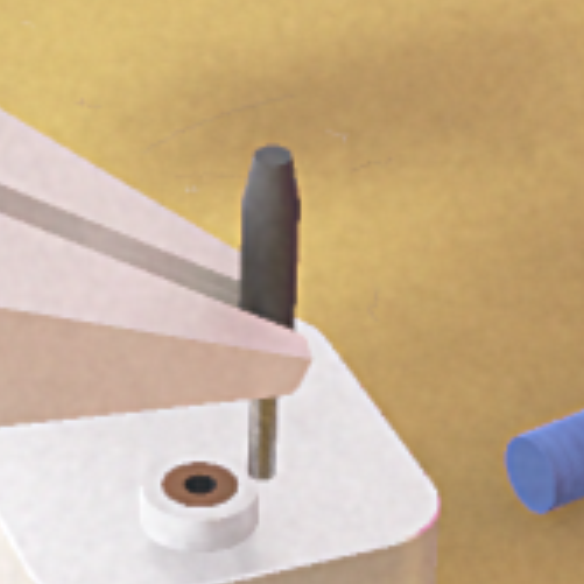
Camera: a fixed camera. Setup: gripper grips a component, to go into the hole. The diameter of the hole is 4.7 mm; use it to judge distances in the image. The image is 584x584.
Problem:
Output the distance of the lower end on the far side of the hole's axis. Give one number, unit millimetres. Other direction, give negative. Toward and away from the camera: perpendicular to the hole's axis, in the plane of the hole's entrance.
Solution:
-0.7

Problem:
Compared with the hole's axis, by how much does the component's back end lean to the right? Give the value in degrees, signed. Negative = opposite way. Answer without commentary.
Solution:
0

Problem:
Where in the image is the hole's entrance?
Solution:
(199, 484)

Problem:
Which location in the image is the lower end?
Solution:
(261, 475)

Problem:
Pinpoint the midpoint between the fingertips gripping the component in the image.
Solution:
(294, 337)

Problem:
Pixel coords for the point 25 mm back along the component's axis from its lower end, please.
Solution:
(266, 324)

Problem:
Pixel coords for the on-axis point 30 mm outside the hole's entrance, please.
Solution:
(202, 302)

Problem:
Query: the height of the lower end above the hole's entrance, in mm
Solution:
2.3

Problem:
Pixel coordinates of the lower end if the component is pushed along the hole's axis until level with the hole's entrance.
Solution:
(260, 488)
